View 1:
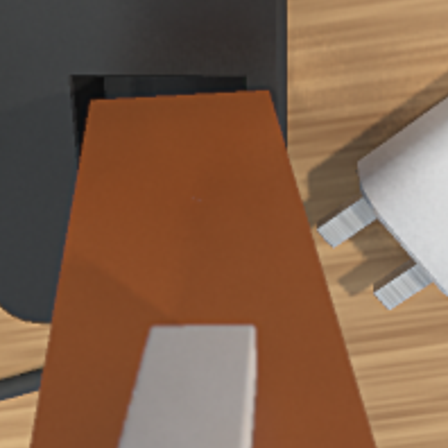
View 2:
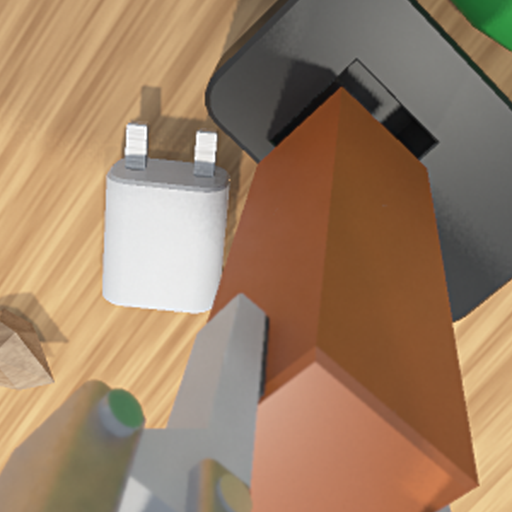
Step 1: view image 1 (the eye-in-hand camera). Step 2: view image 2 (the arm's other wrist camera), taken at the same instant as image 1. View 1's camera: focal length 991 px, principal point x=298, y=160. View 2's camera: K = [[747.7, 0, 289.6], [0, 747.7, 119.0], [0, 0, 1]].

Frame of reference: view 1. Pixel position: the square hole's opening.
x=161, y=156
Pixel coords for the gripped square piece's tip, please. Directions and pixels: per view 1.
x=185, y=173
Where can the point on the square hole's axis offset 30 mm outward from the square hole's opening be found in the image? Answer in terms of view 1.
x=140, y=225
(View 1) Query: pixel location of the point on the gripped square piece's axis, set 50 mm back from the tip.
x=194, y=309
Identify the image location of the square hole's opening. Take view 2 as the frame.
x=354, y=141
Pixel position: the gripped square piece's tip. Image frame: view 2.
x=341, y=164
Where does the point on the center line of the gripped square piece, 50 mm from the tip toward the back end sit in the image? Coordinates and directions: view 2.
x=333, y=263
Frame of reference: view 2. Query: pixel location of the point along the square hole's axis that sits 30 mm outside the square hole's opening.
x=362, y=179
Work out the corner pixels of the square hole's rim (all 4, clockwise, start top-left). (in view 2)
x=271, y=141, x=356, y=60, x=437, y=142, x=351, y=218
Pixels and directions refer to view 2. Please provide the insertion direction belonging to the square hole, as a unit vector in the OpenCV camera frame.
[0.01, -0.29, 0.96]
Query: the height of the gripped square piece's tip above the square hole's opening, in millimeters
8.2 mm
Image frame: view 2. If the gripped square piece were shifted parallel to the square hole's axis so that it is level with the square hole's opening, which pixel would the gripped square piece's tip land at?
x=340, y=154
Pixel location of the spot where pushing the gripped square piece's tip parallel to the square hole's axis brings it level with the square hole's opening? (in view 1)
x=189, y=156
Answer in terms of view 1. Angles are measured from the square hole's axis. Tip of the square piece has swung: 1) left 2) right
1
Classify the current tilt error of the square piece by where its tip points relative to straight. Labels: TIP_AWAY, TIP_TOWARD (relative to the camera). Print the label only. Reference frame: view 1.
TIP_AWAY
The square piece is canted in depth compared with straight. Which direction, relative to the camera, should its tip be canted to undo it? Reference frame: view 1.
Toward the camera
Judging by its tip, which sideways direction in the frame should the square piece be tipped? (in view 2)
Left
